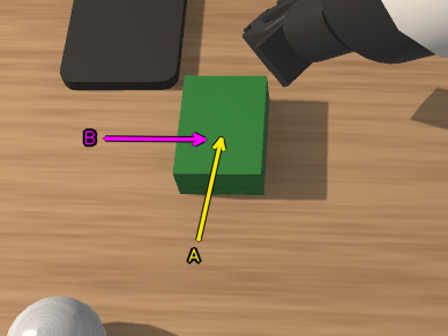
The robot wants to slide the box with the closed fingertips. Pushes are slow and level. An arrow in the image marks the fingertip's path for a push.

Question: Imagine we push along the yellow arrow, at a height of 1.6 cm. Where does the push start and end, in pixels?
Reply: From (198, 239) to (221, 139)

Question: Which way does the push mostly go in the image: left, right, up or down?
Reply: up

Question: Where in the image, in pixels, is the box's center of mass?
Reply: (223, 134)

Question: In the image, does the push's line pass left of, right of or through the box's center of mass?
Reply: Through it

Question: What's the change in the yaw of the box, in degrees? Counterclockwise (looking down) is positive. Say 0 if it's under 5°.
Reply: 0
